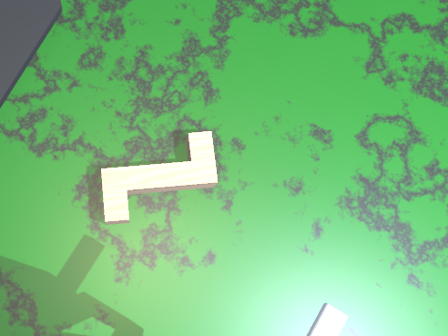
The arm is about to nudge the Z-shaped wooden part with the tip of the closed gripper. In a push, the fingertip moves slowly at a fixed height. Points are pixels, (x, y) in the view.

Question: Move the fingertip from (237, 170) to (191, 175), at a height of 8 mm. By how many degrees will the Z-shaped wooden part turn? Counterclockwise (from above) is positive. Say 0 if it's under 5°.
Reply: 0
